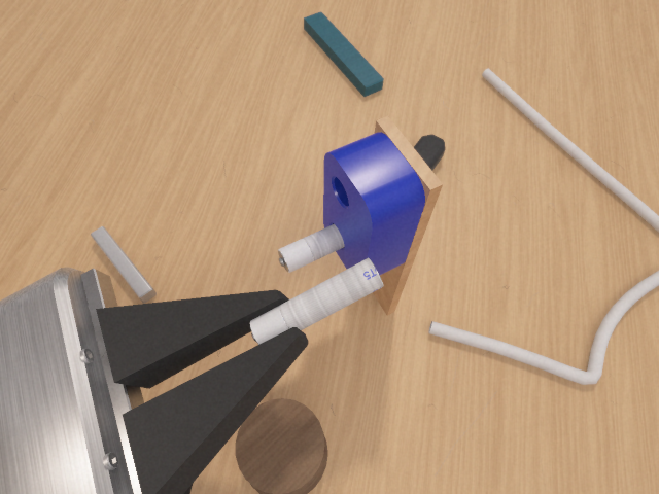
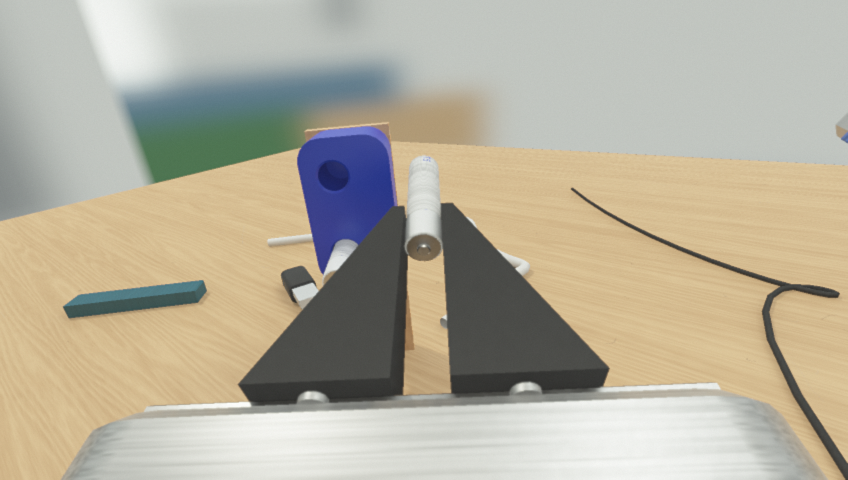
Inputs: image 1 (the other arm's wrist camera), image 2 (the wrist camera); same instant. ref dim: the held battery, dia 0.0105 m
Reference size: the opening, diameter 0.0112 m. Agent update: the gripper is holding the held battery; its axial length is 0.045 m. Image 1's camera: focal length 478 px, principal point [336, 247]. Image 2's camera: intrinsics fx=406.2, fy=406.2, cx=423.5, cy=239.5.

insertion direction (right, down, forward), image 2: [-0.05, -0.39, 0.92]
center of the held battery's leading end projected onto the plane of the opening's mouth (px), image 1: [390, 265]
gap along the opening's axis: 5.1 mm

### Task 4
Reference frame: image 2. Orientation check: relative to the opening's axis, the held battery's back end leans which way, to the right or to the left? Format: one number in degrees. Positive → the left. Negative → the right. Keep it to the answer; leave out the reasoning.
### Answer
3

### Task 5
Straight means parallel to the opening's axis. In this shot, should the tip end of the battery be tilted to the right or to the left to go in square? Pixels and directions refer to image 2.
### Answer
It should be tilted to the left.
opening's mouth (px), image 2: [332, 176]
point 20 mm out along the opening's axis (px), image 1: [289, 214]
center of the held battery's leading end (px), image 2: [423, 168]
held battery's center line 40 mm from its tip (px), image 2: [423, 238]
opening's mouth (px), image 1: [339, 192]

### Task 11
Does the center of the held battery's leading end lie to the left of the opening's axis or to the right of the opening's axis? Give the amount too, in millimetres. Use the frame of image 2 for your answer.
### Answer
right, 33.3 mm

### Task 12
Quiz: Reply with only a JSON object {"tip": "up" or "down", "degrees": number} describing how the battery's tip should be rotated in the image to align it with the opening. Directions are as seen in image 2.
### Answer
{"tip": "down", "degrees": 16}

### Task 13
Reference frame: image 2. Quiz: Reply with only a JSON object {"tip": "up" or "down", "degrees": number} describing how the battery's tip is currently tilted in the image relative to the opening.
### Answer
{"tip": "up", "degrees": 16}
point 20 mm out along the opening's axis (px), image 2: [323, 192]

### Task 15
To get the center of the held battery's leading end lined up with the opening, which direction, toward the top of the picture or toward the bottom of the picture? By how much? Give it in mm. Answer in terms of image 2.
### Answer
down, 4.0 mm

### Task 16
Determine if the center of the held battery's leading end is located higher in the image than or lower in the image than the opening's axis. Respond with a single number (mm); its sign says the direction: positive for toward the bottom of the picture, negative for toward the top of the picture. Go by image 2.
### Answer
-4.0
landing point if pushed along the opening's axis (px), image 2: [423, 165]
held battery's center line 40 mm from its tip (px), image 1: [268, 329]
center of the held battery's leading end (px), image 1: [376, 271]

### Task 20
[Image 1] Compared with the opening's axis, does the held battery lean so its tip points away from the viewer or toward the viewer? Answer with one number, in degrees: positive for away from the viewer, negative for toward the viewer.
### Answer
-16
